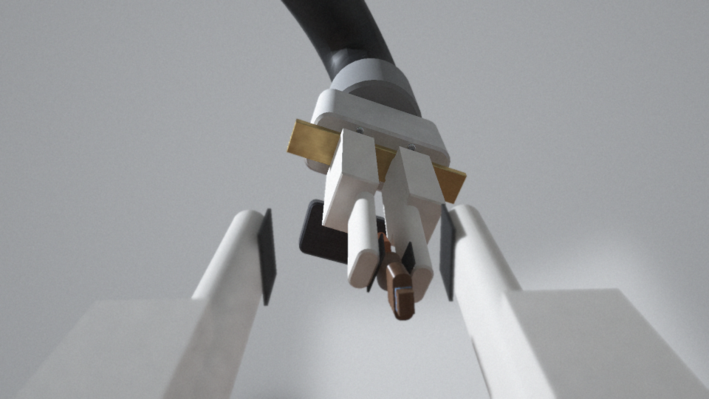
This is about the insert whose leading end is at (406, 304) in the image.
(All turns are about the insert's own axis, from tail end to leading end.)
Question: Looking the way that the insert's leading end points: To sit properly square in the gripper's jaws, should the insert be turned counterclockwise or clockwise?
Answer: counterclockwise
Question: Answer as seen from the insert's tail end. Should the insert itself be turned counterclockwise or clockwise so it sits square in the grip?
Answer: counterclockwise
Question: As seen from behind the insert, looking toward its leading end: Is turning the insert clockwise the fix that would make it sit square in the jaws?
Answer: no
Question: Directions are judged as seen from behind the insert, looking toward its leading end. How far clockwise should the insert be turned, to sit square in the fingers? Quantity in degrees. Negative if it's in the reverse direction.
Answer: -22
